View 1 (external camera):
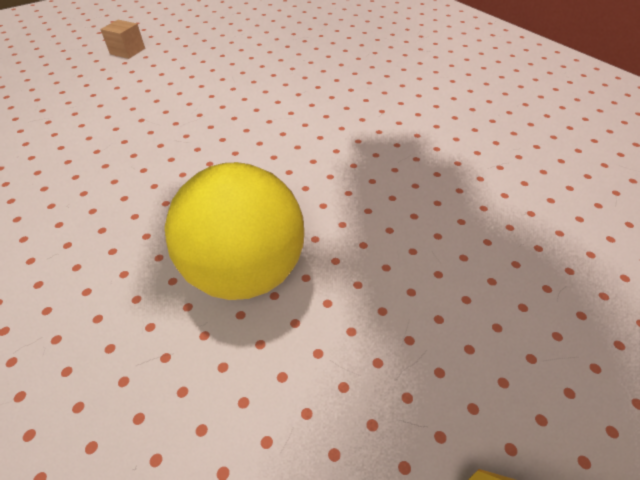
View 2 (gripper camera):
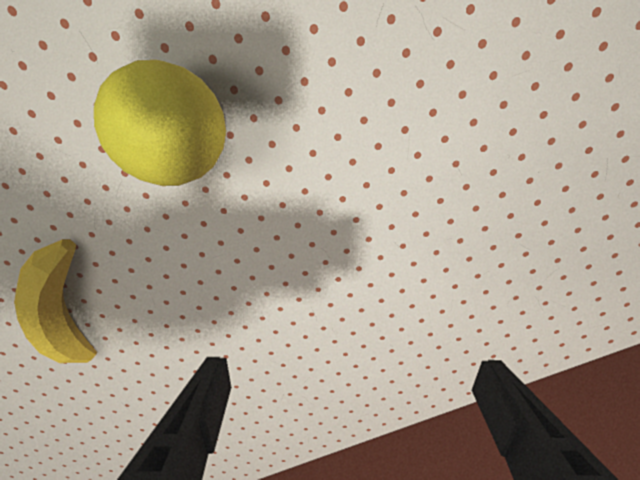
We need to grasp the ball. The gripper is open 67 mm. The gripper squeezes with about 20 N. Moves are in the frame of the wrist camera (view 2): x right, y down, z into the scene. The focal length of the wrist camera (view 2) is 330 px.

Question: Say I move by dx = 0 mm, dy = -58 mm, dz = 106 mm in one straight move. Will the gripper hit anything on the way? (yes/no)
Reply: no

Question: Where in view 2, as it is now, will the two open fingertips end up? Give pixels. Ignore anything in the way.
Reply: (278, 202) and (391, 204)
